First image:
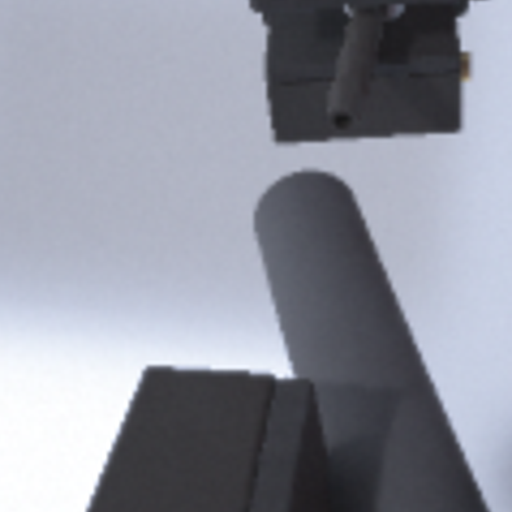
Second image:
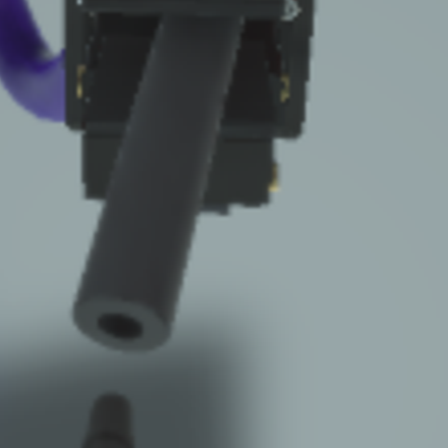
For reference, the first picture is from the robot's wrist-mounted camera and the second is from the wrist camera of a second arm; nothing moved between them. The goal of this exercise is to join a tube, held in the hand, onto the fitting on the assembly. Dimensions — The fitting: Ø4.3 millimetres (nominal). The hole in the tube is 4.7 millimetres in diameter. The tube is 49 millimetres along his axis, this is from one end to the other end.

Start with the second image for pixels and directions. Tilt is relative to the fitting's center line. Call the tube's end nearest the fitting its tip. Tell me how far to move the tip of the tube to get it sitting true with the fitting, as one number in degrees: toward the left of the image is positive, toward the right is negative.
-7.1°
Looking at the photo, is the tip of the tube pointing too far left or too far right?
It's pointing too far left.
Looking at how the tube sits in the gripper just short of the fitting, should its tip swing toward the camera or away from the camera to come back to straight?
Its tip should swing 21.9° toward the camera.
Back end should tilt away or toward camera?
away
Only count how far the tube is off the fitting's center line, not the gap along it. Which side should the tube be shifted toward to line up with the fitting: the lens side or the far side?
the lens side
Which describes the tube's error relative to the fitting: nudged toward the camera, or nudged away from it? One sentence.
It's nudged away from the camera.
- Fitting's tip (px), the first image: [342, 121]
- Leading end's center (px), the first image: [305, 214]
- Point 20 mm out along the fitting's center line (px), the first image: [310, 262]
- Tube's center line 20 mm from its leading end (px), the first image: [351, 350]
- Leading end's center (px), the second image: [120, 326]
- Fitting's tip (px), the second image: [112, 407]
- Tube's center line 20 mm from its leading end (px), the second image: [160, 172]
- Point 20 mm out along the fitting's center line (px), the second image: [126, 277]
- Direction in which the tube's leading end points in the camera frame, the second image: [-0.17, 0.85, -0.50]
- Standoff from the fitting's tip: 14 mm
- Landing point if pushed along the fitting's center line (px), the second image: [110, 421]
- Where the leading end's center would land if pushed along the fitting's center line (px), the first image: [328, 122]
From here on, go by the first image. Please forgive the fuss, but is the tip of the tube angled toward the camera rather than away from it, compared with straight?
No
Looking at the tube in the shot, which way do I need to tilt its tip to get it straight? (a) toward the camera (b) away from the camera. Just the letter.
a
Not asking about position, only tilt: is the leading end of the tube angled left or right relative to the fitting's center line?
Left
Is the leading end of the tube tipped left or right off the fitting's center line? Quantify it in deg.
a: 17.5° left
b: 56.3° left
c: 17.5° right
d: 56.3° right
a
